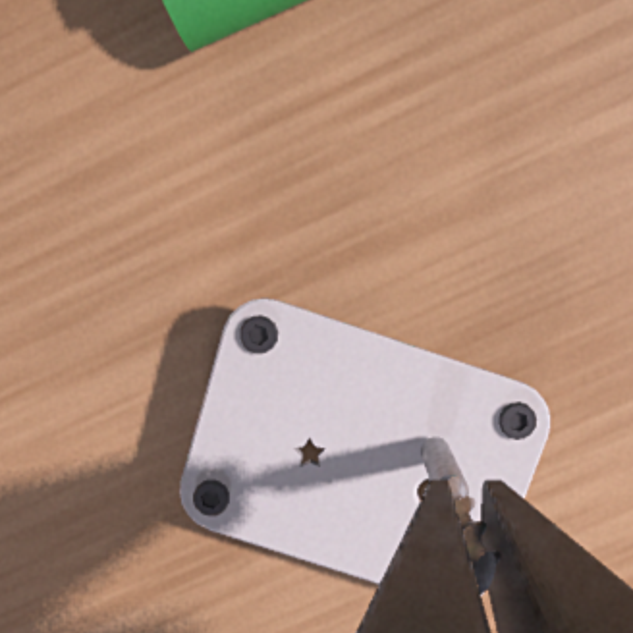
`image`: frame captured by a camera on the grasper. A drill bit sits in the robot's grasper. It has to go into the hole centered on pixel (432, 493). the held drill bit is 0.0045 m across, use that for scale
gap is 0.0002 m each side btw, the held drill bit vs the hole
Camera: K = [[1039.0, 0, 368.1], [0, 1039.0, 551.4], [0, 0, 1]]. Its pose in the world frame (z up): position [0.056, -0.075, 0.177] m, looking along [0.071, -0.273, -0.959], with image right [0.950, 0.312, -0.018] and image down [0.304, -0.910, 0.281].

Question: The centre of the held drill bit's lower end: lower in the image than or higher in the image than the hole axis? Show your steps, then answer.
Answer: Leading end at (435, 450), hole at (432, 493)
Gap along the axis ≈ 2.3 mm
Pushed straight in, it lands at (434, 448)
Its miss has a component of 45.4 px toward the top of the picture
Scale that way ≈ 6.23 px/mm
Offset = 45.4 / 6.23 = 7.3 mm
Answer: Higher

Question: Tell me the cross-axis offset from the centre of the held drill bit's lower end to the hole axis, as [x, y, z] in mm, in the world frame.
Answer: [2.0, -7.0, 0.0]

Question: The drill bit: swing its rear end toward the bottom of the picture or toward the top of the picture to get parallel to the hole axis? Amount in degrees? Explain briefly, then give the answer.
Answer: Leading end at (435, 450)
50 mm back along its center line: (470, 538)
If it were straight, that would be at (455, 537)
The difference has a component of 0.8 px toward the bottom of the picture
At about 8.9 px/mm, that's 0.8 / 8.9 = 0.1 mm
Its rear end leans asin(0.1 / 50) = 0° that way
Answer: 0°

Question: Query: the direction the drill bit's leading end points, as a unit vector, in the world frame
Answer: [-0.03, -0.01, -1.00]

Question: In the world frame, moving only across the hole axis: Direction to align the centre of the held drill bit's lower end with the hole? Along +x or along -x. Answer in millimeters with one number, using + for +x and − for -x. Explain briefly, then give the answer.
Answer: Move right ≈ -0.3 mm, along [0.95, 0.31, 0.00]
Move toward the bottom of the picture ≈ 7.3 mm, along [0.31, -0.95, 0.00]
x: -0.3 × 0.95 + 7.3 × 0.31 = 2.0 mm
Answer: 2.0

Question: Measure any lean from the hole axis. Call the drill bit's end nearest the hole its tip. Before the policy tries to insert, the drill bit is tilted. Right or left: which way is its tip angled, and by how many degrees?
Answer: Left, 2 degrees

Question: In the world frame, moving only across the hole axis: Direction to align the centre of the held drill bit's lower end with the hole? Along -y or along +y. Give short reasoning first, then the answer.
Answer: Move right ≈ -0.3 mm, along [0.95, 0.31, 0.00]
Move toward the bottom of the picture ≈ 7.3 mm, along [0.31, -0.95, 0.00]
y: -0.3 × 0.31 + 7.3 × -0.95 = -7.0 mm
Answer: -y

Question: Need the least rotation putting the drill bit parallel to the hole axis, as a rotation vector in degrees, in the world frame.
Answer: [0, -2, 0]

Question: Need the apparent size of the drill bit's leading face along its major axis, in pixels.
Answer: 23

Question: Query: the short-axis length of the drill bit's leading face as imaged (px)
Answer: 23

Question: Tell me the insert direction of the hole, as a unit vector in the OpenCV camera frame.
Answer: [0.02, -0.28, 0.96]

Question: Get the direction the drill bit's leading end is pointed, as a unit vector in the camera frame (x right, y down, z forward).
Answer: [-0.01, -0.28, 0.96]
